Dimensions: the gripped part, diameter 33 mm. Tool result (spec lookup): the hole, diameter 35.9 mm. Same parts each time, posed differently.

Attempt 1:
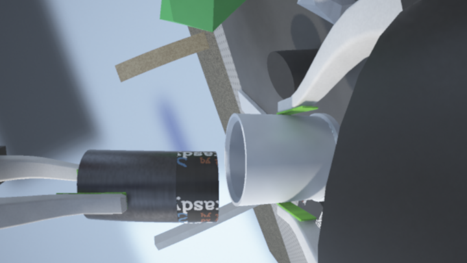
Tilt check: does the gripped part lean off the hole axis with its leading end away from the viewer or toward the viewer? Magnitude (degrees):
Toward, 5 deg
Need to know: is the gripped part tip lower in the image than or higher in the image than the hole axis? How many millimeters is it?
Lower, 12.3 mm
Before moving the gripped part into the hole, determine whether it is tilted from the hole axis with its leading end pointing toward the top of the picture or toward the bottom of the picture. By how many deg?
Down, 2 deg
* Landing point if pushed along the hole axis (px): (233, 186)
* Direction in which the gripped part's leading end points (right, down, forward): [0.98, 0.01, 0.20]
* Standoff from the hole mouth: 7.9 mm

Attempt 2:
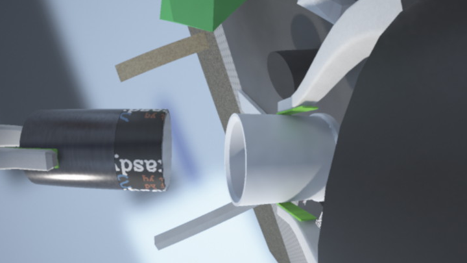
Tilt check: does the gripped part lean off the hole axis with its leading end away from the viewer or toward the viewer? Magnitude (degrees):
Toward, 7 deg
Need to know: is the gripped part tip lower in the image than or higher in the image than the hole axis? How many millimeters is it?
Higher, 4.5 mm
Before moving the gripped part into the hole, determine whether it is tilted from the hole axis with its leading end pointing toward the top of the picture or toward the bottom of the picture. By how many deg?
Down, 1 deg
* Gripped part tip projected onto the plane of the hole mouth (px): (239, 149)
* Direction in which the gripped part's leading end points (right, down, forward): [0.98, 0.01, 0.18]
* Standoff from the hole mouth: 29.8 mm

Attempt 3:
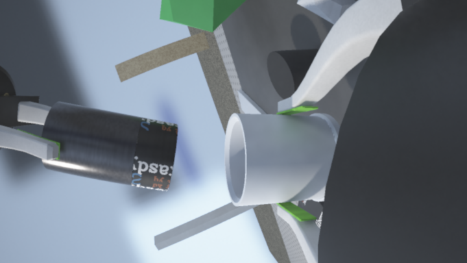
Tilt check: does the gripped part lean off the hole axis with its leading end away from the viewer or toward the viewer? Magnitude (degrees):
Away, 5 deg
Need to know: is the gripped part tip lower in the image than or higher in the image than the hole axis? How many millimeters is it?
Higher, 1.5 mm
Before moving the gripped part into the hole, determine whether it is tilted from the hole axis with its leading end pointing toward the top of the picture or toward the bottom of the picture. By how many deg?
Down, 10 deg
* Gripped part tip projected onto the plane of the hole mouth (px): (227, 156)
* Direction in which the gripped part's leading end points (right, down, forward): [0.92, 0.17, 0.36]
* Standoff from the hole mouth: 28.1 mm
